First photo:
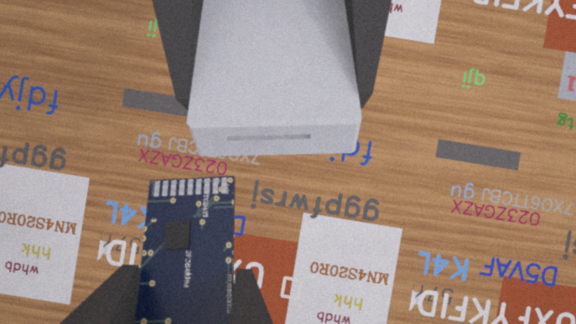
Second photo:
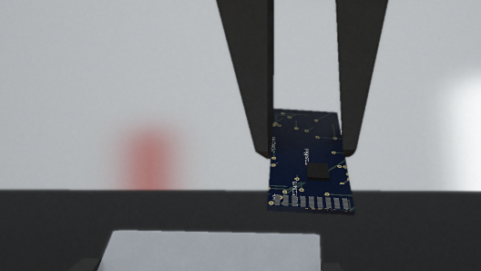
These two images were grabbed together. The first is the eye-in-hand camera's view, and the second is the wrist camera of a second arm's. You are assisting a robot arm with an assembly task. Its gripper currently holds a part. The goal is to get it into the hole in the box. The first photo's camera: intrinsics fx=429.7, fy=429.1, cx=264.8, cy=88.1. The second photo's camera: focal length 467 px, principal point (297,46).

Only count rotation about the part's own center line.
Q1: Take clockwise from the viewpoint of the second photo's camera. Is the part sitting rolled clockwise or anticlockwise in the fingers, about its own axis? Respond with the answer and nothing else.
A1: Clockwise
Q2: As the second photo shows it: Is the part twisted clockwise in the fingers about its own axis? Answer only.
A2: Yes
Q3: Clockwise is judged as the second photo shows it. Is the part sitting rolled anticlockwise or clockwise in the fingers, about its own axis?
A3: Clockwise
